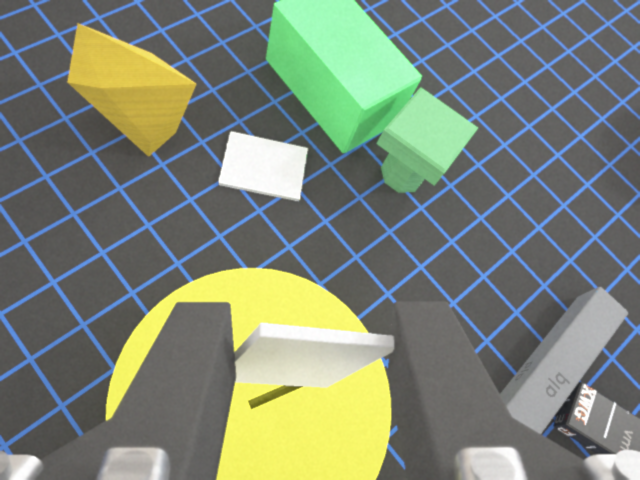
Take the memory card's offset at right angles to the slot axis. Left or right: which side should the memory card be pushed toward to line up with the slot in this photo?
right
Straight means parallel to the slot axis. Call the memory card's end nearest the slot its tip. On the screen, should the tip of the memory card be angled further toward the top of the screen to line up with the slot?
Yes
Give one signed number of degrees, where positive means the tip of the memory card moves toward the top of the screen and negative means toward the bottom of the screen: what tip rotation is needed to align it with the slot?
3.9
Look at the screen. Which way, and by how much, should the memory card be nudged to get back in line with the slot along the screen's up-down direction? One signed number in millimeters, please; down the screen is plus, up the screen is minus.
-4.7 mm
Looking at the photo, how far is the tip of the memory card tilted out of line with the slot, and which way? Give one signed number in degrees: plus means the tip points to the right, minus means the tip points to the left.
-10.6°
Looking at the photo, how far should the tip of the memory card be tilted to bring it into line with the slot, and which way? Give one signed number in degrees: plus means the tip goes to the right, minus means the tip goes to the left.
10.6°
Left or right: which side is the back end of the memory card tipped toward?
Right
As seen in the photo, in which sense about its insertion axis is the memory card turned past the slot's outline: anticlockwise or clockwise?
clockwise
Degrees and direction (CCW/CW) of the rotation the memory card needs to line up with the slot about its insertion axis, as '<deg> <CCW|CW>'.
23.9 CCW
